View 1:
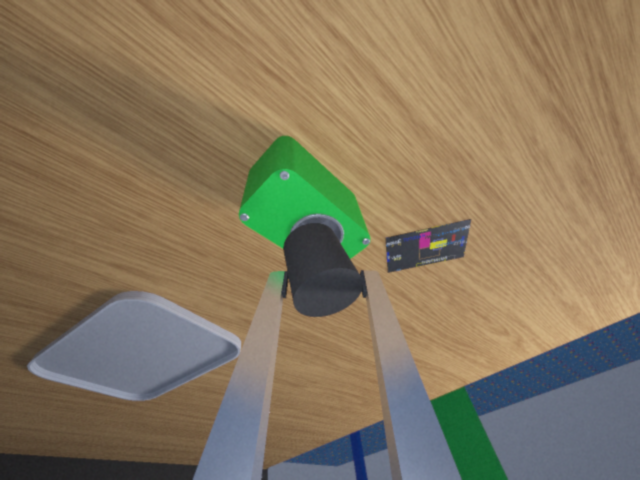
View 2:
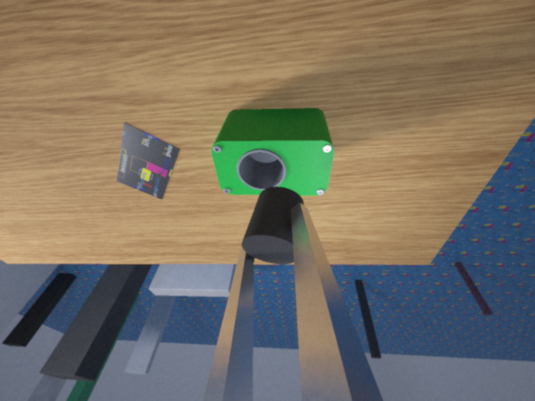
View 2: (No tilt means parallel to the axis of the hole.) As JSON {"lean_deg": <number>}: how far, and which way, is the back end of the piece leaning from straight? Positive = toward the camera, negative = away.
{"lean_deg": -8.1}
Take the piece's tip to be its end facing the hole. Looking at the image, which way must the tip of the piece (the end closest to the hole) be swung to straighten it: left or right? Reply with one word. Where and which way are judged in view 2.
left
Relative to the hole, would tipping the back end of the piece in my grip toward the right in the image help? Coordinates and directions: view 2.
Yes
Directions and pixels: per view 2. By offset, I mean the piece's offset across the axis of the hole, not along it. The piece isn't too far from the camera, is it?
Yes, it is.
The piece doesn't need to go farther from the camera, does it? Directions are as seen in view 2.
No, it doesn't.
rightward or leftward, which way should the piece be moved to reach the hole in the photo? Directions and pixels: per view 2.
leftward
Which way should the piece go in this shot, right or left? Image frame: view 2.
It should go left.
